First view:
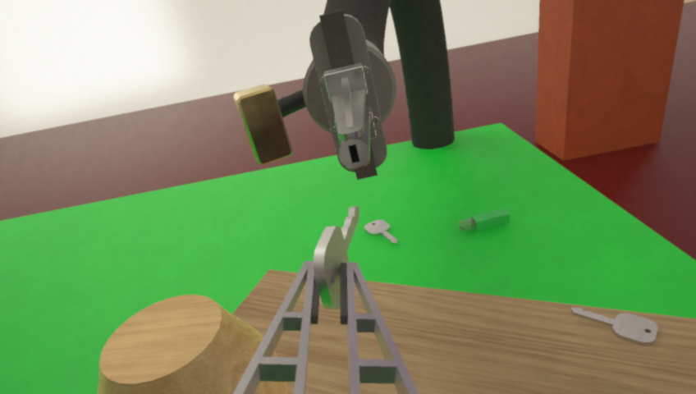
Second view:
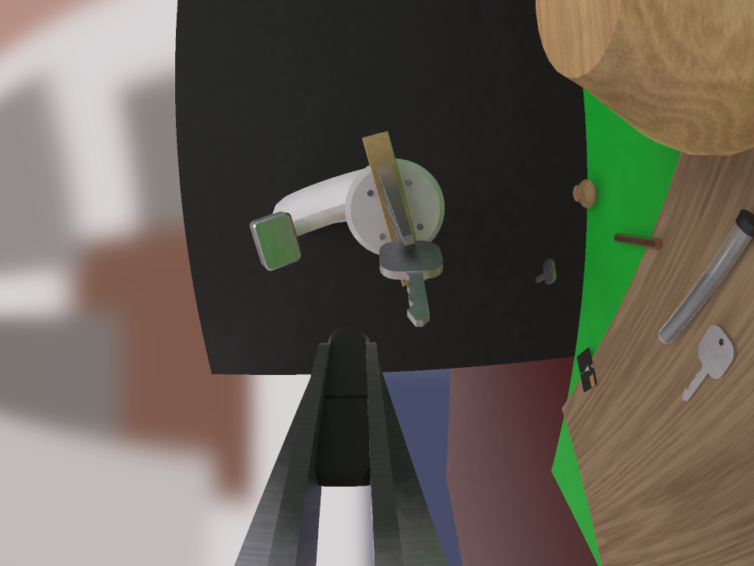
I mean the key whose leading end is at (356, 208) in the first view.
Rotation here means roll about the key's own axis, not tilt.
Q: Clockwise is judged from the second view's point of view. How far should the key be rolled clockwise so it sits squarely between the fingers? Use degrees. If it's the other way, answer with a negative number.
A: -14

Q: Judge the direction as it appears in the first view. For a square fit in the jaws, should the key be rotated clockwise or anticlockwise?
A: clockwise

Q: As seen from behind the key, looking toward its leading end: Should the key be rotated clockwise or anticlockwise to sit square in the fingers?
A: clockwise

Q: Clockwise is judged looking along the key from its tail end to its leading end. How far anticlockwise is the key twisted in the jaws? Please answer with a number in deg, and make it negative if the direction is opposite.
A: +14

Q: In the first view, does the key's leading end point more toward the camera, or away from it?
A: away
